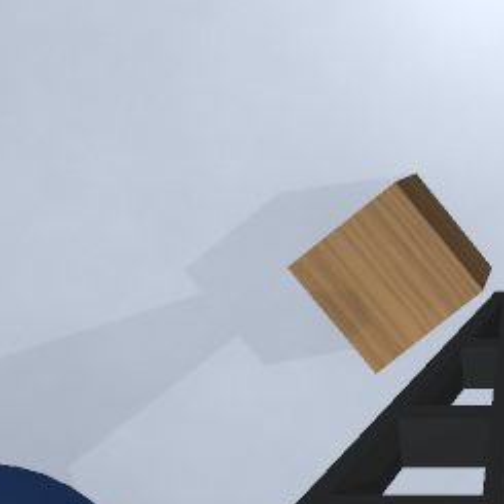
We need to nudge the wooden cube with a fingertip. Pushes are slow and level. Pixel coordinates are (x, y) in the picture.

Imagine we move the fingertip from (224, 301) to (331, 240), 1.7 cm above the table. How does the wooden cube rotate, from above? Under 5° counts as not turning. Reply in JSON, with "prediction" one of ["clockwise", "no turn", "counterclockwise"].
{"prediction": "clockwise"}
